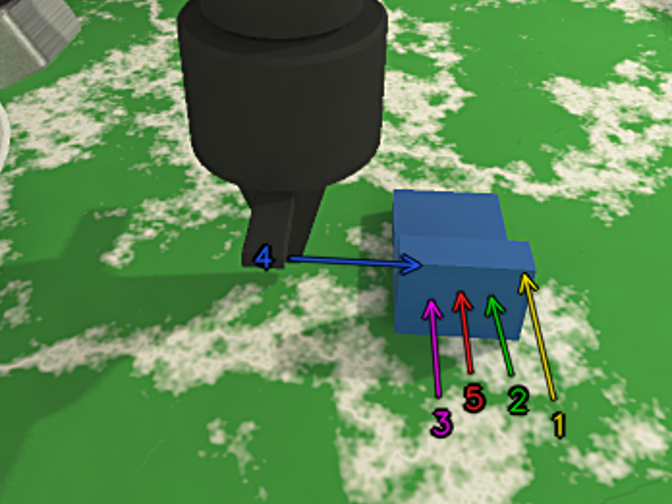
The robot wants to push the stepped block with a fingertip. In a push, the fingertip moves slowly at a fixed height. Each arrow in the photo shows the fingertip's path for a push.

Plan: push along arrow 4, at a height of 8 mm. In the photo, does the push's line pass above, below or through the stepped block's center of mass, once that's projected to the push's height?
Through it

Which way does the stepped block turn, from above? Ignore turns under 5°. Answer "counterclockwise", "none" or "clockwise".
none
